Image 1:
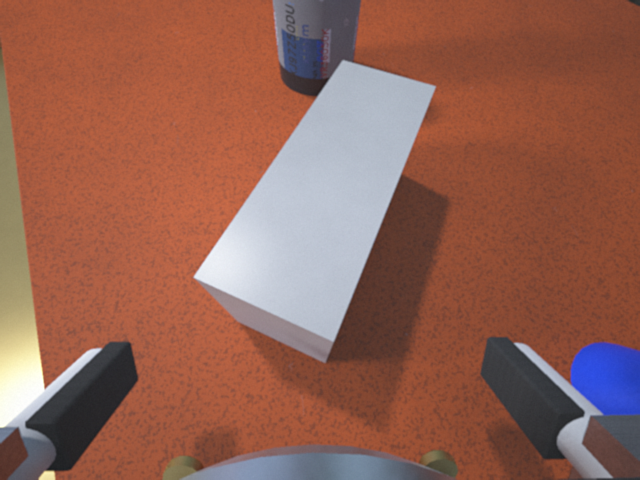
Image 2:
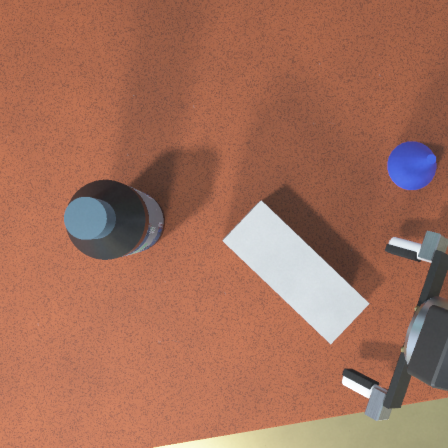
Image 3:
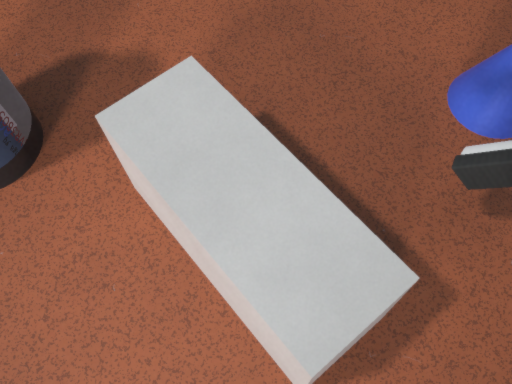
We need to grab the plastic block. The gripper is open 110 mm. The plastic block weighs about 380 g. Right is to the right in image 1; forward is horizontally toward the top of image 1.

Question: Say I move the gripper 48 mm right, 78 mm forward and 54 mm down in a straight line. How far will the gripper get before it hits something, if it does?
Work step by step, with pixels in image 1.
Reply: Path of the gripper's tip: [312, 358] to [393, 231]
Height above the table: 56 mm to 2 mm
After 36 mm, a finger hits the plastic block at [209, 292].
Answer: About 36 mm
